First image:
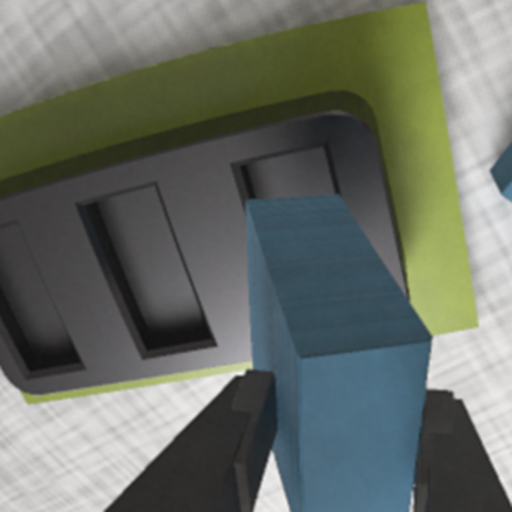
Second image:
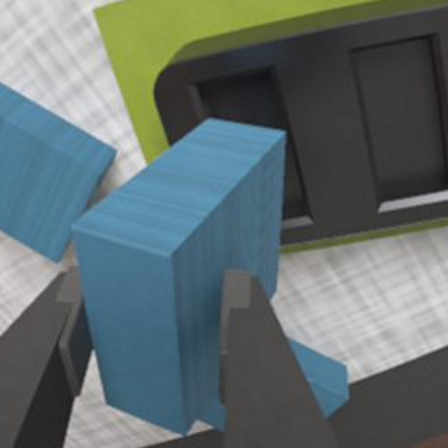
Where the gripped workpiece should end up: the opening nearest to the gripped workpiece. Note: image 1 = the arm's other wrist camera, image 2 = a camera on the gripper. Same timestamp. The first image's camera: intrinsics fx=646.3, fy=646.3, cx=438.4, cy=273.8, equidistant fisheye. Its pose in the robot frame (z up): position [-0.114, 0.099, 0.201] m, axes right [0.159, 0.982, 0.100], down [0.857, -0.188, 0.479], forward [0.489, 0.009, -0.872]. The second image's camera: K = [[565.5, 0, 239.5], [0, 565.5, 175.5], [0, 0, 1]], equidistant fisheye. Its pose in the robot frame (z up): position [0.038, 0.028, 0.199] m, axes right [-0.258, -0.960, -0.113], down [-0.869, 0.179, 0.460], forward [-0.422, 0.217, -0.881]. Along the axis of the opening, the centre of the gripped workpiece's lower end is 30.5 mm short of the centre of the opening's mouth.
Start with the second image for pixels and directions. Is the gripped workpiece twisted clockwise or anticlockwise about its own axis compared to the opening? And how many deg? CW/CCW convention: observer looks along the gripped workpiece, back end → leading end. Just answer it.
15.6 deg clockwise
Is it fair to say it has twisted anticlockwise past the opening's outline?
No
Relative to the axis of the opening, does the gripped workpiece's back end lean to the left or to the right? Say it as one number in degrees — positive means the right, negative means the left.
-16.6
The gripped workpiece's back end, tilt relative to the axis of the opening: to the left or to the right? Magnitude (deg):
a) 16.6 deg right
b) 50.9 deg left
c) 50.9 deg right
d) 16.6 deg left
d
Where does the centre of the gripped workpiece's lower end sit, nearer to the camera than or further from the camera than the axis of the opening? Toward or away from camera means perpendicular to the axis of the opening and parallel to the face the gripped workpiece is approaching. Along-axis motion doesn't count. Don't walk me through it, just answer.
Further
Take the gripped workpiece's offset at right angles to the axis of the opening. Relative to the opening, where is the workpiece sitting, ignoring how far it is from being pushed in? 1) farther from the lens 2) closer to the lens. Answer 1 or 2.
1
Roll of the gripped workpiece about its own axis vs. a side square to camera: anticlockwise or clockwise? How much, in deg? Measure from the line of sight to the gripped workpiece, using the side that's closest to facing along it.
32.7 deg anticlockwise
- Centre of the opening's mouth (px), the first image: (303, 244)
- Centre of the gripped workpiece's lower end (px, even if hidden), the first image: (291, 292)
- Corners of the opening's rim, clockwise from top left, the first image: (237, 167), (322, 149), (364, 314), (288, 328)
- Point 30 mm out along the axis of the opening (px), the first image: (293, 297)
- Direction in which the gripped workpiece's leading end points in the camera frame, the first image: [-0.38, -0.48, 0.79]
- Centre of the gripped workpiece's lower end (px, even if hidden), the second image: (245, 208)
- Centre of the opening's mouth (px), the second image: (253, 156)
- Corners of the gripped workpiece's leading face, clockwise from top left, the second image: (211, 119), (284, 132), (275, 288), (213, 271)
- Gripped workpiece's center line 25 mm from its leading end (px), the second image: (206, 254)
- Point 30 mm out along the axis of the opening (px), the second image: (244, 202)
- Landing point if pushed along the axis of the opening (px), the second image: (255, 161)
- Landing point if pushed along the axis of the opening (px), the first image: (302, 239)
